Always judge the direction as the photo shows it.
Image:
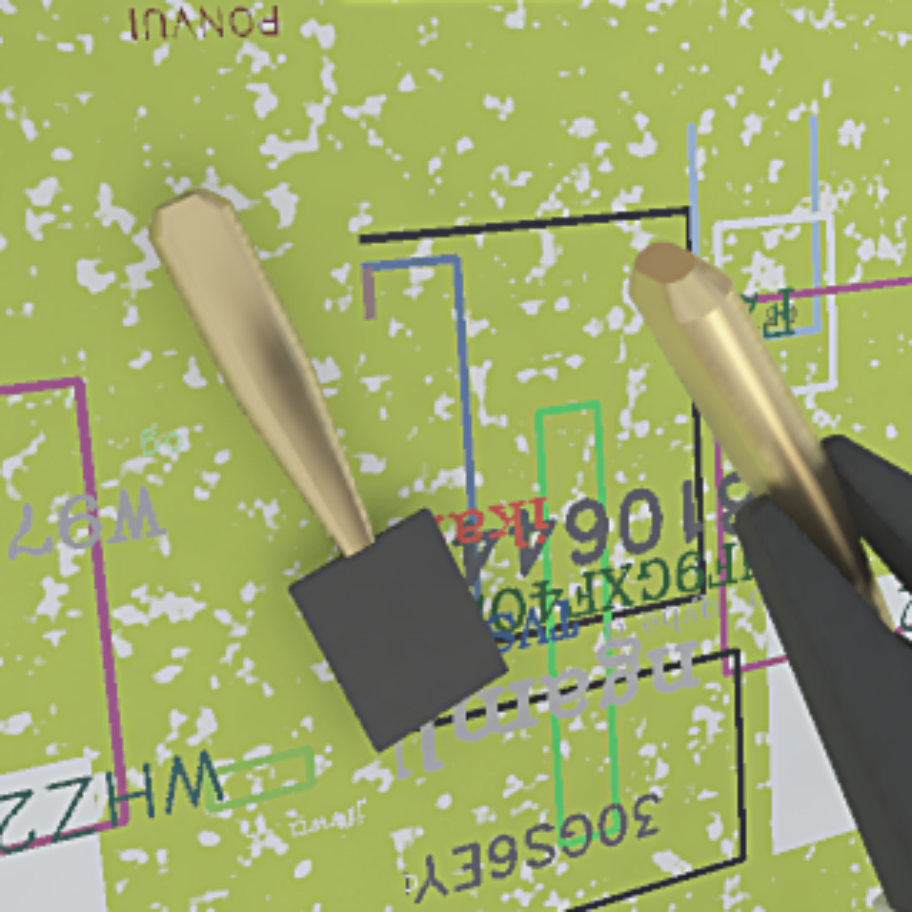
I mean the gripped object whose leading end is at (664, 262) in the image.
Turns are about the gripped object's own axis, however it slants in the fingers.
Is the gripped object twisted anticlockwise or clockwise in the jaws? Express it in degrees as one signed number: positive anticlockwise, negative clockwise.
5
